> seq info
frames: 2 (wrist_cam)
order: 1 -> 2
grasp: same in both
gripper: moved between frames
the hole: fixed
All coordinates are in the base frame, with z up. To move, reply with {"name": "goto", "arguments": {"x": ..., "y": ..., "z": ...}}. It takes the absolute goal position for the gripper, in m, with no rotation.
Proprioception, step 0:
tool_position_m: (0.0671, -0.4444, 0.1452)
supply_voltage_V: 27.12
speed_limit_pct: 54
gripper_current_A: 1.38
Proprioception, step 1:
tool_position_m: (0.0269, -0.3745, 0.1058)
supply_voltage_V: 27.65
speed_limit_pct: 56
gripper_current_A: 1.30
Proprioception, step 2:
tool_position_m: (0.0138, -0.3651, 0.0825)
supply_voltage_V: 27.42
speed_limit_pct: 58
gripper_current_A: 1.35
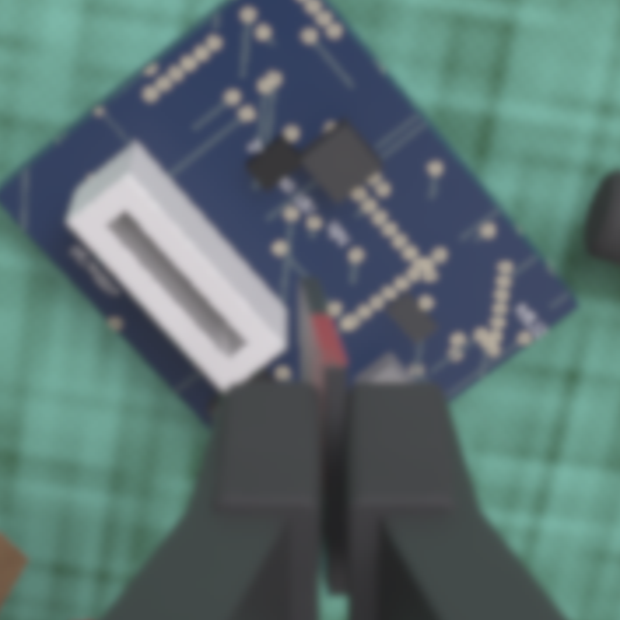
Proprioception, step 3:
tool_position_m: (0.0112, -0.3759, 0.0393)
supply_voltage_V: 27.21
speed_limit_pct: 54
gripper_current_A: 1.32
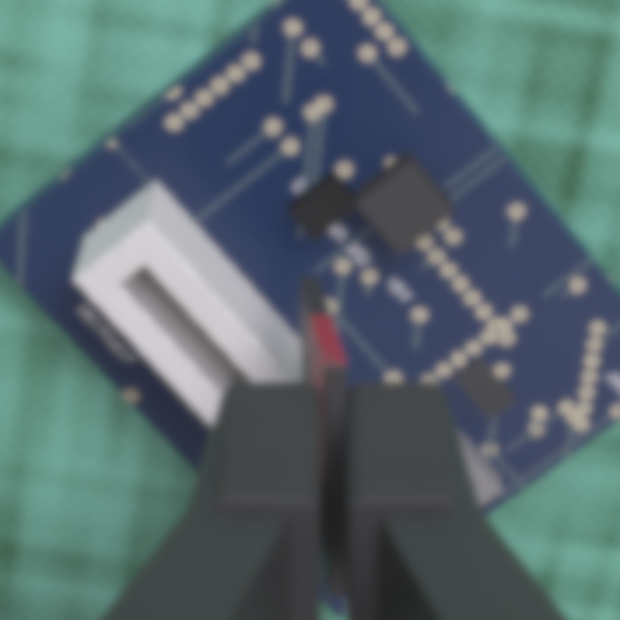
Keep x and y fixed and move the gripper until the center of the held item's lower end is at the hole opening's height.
{"name": "goto", "arguments": {"x": 0.0112, "y": -0.3759, "z": 0.0376}}
